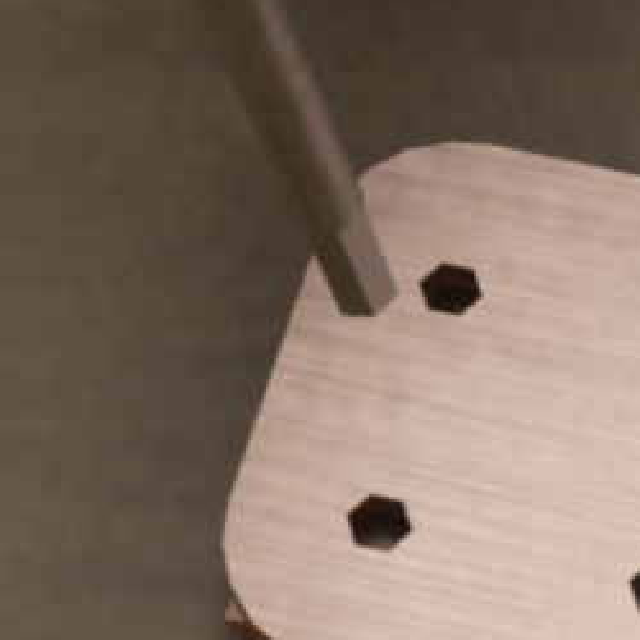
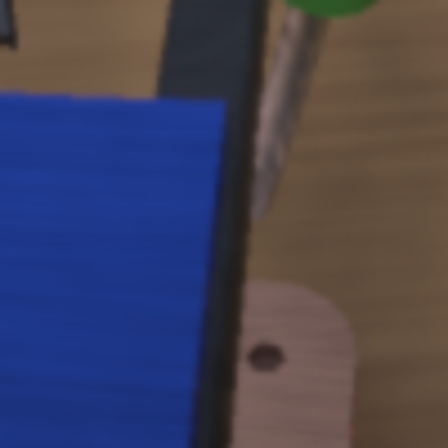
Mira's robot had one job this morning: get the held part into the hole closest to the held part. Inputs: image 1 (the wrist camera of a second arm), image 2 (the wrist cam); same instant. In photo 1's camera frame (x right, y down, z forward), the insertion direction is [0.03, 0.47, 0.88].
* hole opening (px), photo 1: (379, 523)
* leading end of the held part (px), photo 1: (366, 294)
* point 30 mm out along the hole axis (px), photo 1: (367, 325)
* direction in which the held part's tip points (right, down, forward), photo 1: [0.24, 0.51, 0.82]
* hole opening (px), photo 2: (265, 357)
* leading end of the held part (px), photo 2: (252, 205)
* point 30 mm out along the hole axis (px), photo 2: (253, 222)
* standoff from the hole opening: 33.6 mm
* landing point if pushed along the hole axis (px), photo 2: (265, 359)
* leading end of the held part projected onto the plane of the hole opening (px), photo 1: (380, 519)

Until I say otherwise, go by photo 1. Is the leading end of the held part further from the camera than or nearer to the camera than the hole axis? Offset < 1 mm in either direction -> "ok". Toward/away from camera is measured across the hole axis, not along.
ok

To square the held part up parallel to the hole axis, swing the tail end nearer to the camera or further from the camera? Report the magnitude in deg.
5° nearer

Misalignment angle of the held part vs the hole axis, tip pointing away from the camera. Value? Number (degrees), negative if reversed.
-5
